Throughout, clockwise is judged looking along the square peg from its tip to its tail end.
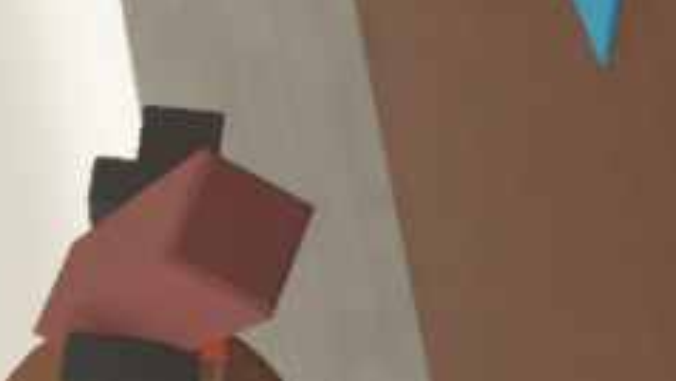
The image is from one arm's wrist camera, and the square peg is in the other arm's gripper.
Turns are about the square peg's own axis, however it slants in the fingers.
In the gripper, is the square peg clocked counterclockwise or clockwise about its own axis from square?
clockwise
